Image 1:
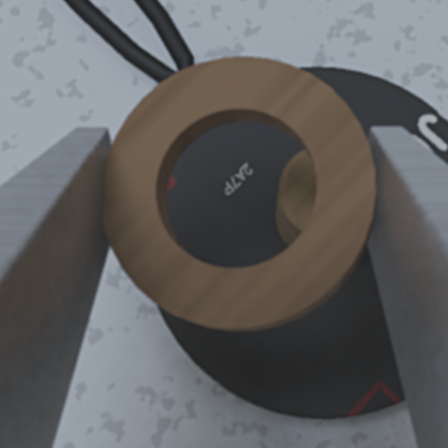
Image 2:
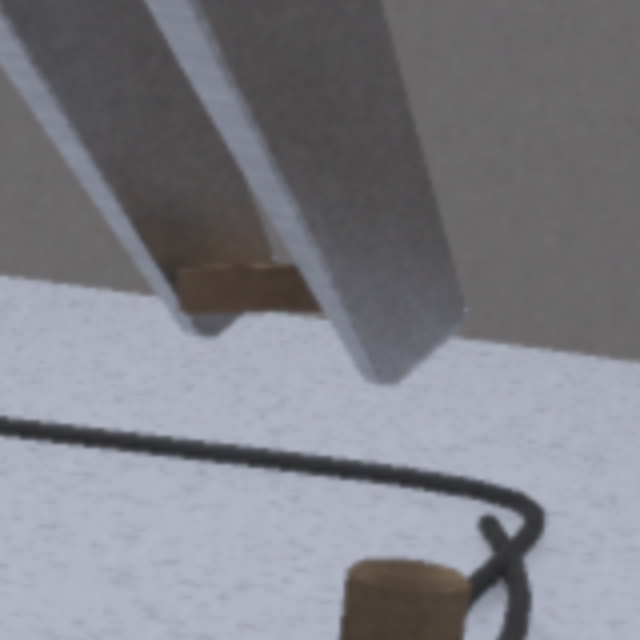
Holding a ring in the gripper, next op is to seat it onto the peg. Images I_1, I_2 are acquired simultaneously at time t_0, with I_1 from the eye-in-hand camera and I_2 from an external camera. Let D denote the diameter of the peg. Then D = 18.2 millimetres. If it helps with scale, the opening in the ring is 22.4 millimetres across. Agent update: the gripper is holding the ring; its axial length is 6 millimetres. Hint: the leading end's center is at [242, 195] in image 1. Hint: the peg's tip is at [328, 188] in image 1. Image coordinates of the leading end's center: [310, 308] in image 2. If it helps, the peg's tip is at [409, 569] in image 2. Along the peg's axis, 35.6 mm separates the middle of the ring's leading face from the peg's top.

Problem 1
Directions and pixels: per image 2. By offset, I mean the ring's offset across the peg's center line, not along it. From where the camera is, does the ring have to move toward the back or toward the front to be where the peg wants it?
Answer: front

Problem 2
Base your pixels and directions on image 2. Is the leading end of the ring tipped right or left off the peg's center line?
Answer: Right

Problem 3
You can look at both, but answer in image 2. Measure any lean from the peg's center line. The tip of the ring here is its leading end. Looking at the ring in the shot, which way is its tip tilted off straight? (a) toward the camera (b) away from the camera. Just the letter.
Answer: a

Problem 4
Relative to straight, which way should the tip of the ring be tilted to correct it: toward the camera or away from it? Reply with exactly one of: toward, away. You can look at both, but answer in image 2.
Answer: away
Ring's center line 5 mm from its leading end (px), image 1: [236, 188]
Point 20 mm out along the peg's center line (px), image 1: [338, 156]
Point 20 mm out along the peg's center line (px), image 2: [425, 433]
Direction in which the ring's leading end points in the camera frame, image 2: [0.03, 0.99, 0.13]
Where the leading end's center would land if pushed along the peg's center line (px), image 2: [284, 549]
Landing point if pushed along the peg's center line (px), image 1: [243, 246]

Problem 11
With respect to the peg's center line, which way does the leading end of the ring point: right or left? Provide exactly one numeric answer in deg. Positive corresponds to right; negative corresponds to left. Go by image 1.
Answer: 8.7

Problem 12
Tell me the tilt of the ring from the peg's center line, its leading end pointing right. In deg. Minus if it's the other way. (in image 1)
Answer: 8.7
